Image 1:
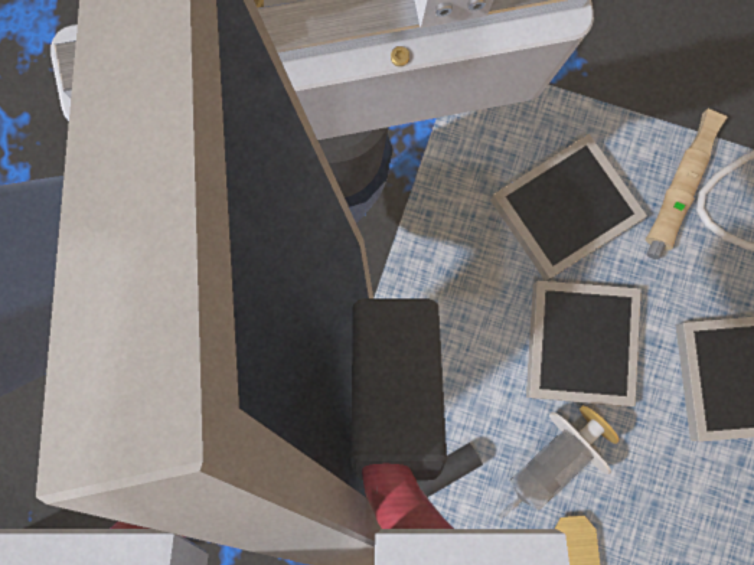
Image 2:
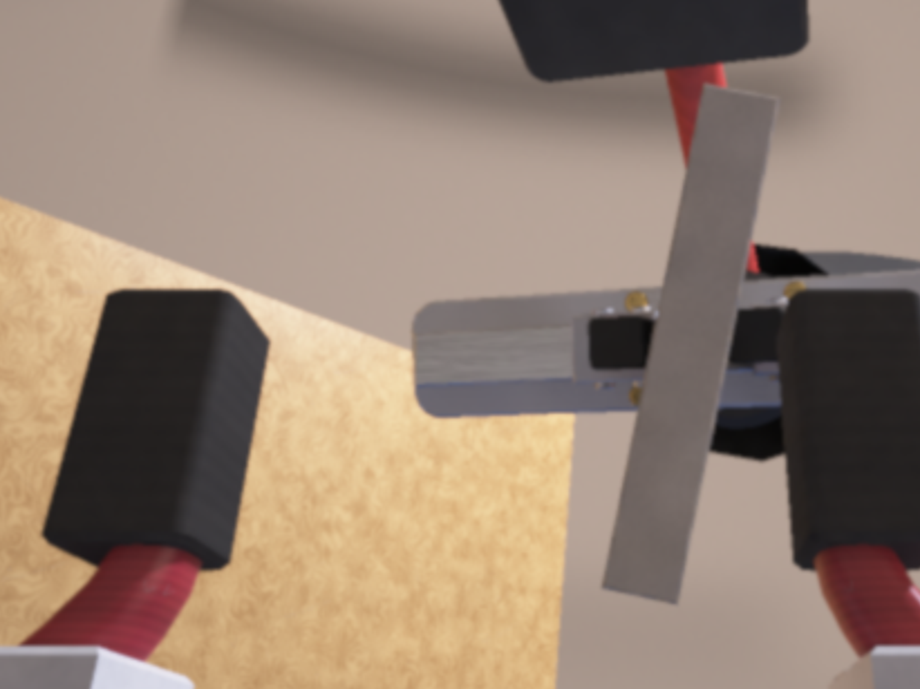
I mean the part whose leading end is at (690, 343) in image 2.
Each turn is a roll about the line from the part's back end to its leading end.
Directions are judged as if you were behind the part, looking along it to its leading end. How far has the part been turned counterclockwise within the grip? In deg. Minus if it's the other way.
14

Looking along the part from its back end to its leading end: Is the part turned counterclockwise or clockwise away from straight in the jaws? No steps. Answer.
counterclockwise

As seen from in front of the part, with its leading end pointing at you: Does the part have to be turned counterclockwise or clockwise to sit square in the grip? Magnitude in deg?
14 degrees counterclockwise

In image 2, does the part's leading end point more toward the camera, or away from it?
toward
